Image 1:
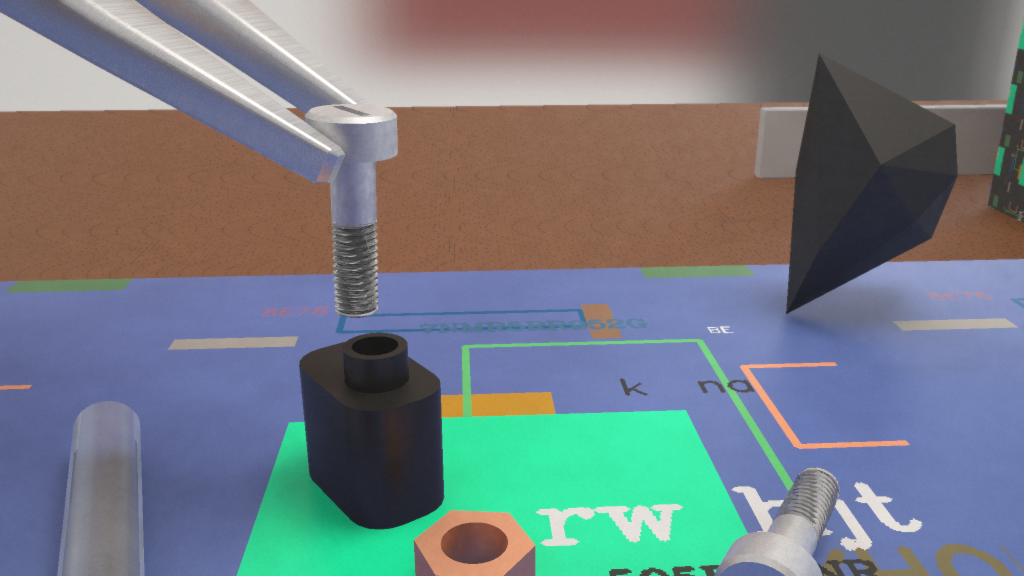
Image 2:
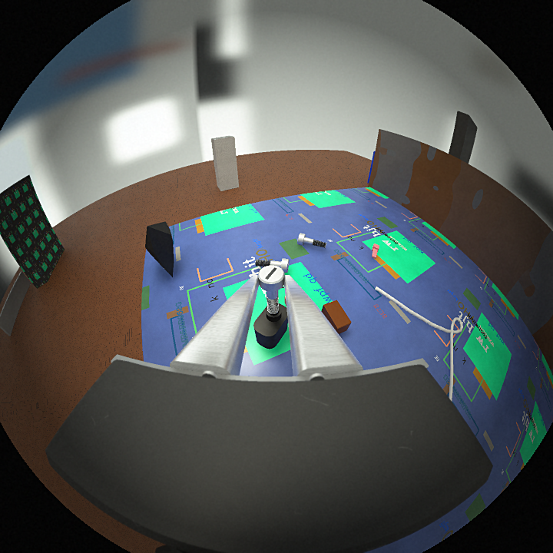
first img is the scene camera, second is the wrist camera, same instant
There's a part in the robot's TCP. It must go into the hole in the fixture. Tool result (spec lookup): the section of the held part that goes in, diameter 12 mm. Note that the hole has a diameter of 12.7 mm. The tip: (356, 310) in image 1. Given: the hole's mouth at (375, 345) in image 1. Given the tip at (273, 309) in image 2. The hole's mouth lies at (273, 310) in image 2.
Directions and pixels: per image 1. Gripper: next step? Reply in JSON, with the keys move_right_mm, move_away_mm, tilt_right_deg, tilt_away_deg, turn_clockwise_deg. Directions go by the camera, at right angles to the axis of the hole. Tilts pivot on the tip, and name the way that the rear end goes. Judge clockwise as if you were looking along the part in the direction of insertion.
{"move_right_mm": 4.3, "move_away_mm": -3.0, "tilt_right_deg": -2, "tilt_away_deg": 0, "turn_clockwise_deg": 0}
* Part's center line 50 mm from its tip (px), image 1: (351, 126)
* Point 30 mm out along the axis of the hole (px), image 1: (368, 240)
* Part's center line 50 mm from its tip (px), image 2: (271, 276)
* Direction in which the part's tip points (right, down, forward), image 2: [0.02, 0.71, 0.71]
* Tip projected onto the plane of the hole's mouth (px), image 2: (273, 314)
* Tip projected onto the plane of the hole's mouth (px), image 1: (358, 342)
